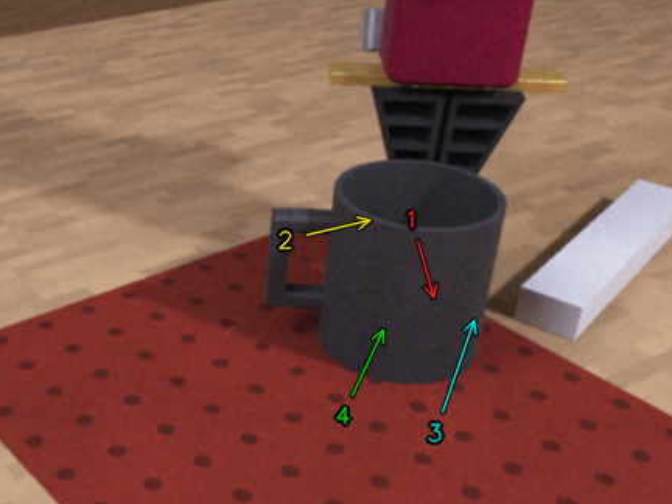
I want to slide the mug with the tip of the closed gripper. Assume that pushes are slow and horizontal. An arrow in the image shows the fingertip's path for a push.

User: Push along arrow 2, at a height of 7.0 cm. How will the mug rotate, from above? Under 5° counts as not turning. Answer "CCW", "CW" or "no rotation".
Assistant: no rotation
